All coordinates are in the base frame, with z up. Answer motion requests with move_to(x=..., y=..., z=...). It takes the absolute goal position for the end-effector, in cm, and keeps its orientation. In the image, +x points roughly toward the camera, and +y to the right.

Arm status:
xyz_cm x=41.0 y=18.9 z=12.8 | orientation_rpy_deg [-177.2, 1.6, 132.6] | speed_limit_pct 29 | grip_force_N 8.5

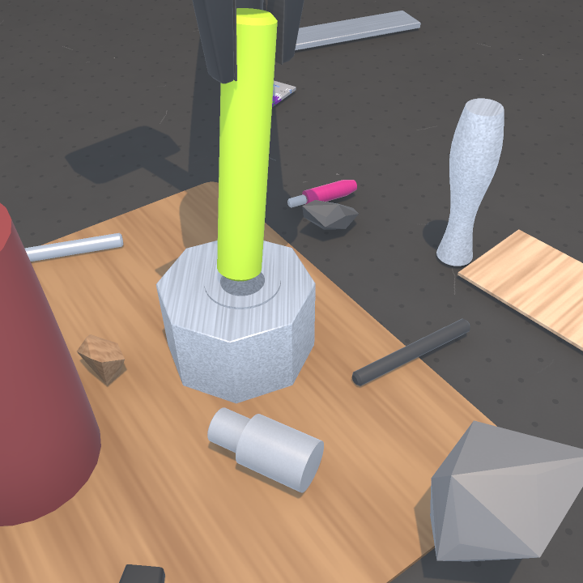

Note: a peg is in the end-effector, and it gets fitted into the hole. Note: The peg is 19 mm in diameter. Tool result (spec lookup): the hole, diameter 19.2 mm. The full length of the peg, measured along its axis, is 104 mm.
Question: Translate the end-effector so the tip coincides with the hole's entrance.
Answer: move_to(x=41.1, y=19.0, z=12.4)

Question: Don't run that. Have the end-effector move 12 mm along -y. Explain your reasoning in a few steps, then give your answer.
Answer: Now at x=41.0 y=18.9 z=12.8
Move by x=0.0 y=-1.2 z=0.0
x: 41.0 + 0.0 = 41.0
y: 18.9 - 1.2 = 17.7
z: 12.8 + 0.0 = 12.8
Answer: move_to(x=41.0, y=17.7, z=12.8)
